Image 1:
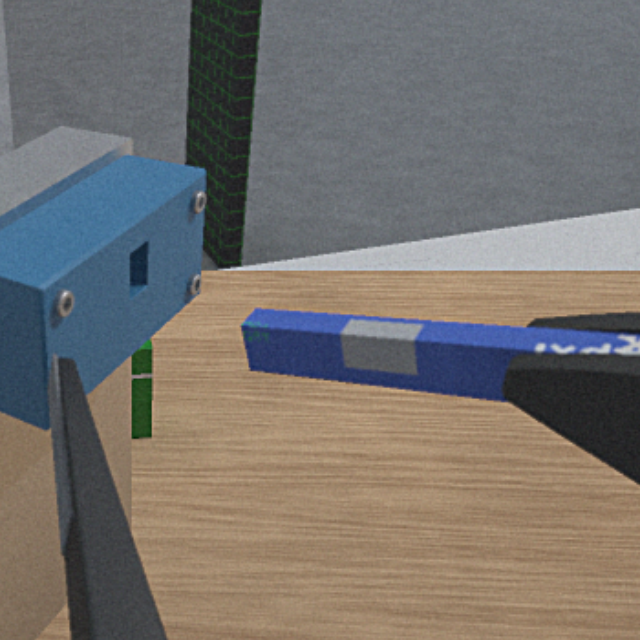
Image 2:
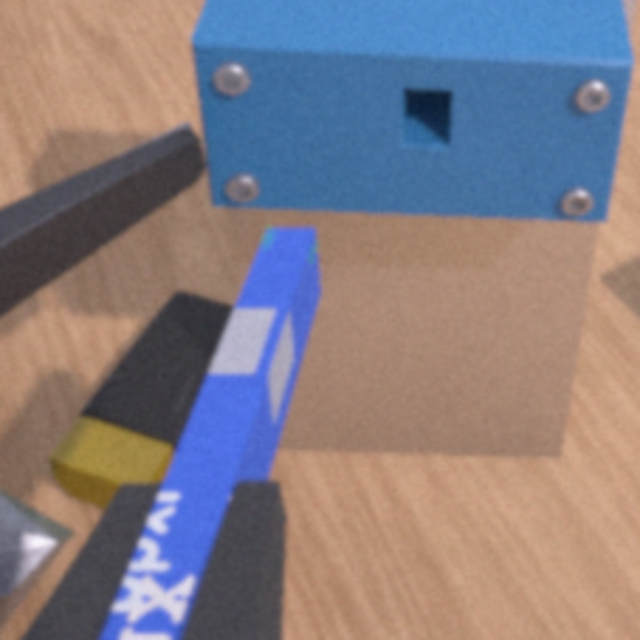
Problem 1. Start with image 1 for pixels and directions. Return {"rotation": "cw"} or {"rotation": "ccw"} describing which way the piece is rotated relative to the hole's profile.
{"rotation": "ccw"}
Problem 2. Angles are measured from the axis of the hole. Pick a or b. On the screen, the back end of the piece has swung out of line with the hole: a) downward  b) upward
b
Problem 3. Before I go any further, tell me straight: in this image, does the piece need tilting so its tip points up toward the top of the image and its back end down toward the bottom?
Yes
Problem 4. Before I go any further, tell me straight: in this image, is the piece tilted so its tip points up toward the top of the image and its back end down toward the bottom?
No
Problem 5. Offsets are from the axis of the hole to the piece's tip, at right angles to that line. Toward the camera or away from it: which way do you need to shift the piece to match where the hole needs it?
Away
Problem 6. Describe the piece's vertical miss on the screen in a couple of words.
Too far down
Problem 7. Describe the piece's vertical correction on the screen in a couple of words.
Move it up
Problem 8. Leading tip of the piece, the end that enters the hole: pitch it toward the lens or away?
Toward the lens
